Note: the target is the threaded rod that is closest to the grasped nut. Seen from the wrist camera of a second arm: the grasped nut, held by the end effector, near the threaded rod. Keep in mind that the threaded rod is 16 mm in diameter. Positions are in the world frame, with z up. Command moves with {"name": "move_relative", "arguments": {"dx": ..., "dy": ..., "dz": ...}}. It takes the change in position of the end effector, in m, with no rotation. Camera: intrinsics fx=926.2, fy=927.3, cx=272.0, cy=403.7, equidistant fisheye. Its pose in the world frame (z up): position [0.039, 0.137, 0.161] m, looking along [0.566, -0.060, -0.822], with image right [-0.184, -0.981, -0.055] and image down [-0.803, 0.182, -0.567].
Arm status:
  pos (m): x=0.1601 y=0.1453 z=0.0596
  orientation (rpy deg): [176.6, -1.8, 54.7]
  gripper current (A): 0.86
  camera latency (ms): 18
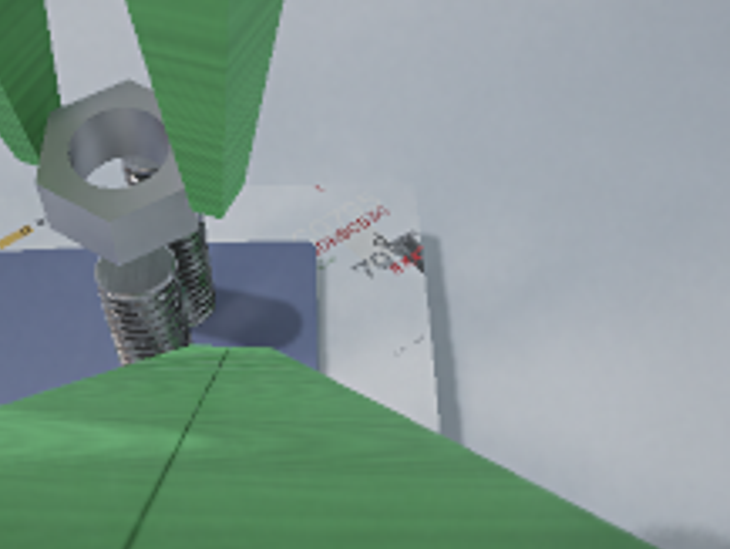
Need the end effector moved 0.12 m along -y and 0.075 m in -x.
{"name": "move_relative", "arguments": {"dx": -0.0750, "dy": -0.1200, "dz": 0.0000}}
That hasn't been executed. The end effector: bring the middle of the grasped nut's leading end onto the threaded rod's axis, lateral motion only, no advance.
{"name": "move_relative", "arguments": {"dx": -0.0016, "dy": 0.0017, "dz": 0.0000}}
